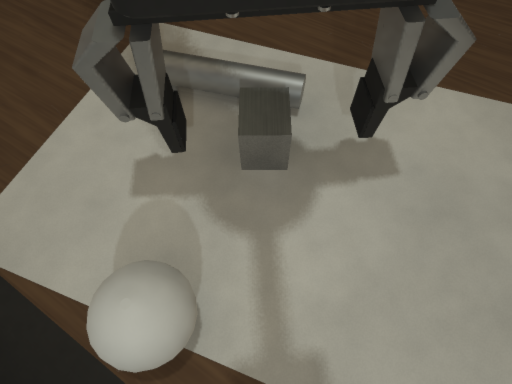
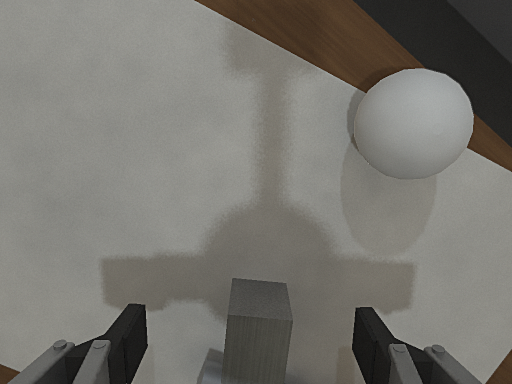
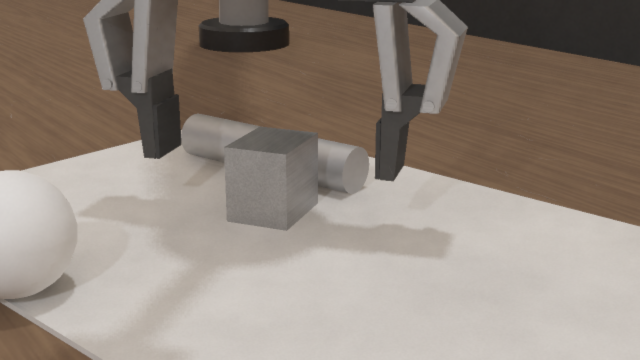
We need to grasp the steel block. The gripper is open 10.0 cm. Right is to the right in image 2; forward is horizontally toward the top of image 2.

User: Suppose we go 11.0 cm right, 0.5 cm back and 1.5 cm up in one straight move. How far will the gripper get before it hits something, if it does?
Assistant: About 3.9 cm
